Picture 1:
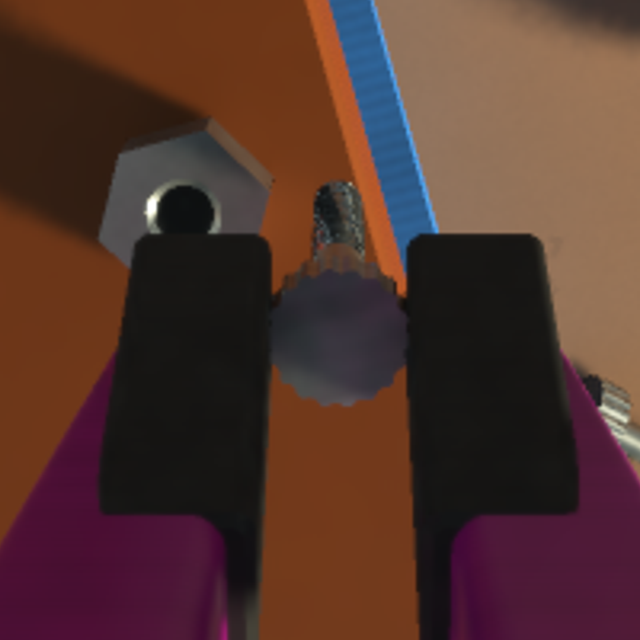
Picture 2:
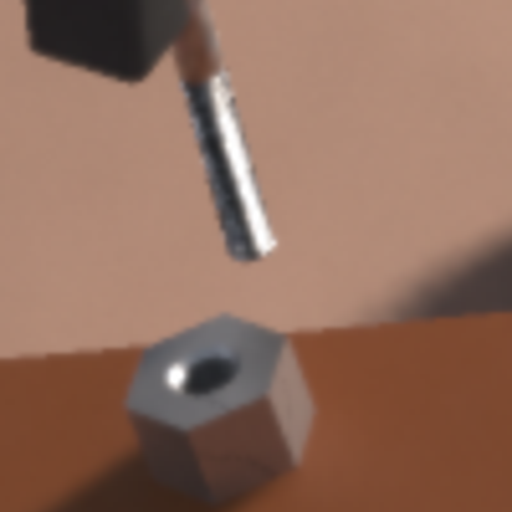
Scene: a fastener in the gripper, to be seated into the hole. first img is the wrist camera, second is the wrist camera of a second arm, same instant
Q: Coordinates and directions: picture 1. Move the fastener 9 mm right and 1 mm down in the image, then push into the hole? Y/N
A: No. That move goes the wrong way. Swing the fastener's tail end 5 degrees up in the image, pivoting on its leading end. Move the fastener 9 mm left and 1 mm down in the image. Then guide it straight in.
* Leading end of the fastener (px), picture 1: (338, 203)
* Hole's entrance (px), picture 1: (183, 216)
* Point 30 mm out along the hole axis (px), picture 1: (144, 317)
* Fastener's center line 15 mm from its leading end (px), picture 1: (338, 271)
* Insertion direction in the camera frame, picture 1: [0.00, -0.16, 0.99]
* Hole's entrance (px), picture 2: (205, 370)
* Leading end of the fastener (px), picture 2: (251, 248)
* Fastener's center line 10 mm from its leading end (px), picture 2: (217, 124)
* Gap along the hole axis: 2 mm
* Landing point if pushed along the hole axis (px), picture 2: (259, 270)
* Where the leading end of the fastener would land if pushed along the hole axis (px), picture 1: (338, 198)
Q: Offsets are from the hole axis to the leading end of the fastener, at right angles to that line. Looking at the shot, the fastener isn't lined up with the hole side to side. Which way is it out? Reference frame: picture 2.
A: Right
